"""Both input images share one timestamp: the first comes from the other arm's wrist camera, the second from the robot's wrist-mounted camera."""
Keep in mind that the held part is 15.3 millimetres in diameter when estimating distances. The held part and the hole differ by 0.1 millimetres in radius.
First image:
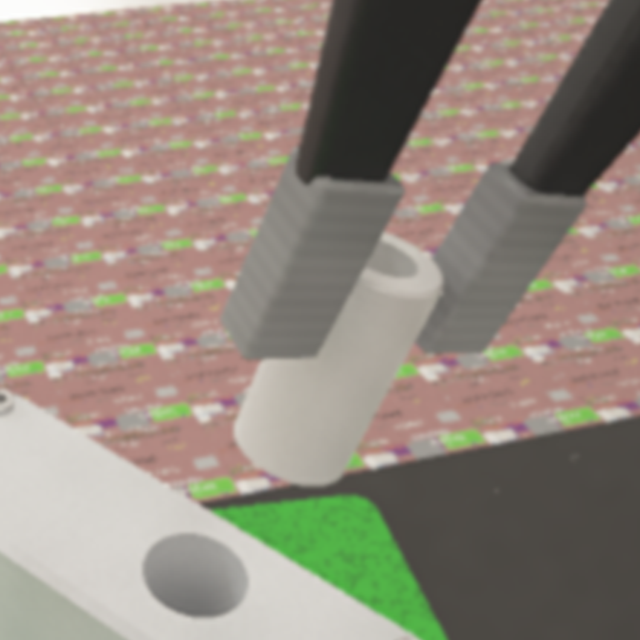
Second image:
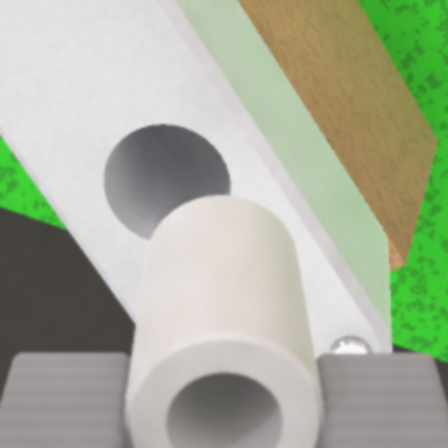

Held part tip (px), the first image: (290, 444)
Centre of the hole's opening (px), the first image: (195, 574)
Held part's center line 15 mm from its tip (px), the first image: (335, 350)
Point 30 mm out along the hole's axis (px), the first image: (242, 418)
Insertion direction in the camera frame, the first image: [-0.14, 0.71, 0.70]
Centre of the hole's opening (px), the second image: (166, 185)
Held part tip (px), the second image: (221, 266)
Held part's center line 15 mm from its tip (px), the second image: (223, 340)
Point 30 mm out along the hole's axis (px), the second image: (112, 304)
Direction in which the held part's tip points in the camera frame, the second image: [-0.01, -0.32, 0.95]
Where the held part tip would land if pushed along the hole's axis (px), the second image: (245, 181)
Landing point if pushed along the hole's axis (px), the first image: (250, 555)
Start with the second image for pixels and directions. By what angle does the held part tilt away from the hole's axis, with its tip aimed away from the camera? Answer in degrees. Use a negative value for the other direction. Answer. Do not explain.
4
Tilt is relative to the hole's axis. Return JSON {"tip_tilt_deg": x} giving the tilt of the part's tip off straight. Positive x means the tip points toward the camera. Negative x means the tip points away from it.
{"tip_tilt_deg": -4}
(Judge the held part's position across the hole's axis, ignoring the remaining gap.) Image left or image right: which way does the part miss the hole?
Image right
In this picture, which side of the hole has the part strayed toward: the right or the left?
It has strayed toward the right.
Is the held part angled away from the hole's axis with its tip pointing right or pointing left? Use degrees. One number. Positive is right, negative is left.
-7
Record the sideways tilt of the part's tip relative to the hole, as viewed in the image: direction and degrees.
Left, 7°
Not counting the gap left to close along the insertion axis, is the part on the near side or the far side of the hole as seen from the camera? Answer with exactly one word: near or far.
near
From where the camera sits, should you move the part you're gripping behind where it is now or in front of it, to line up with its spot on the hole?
Behind
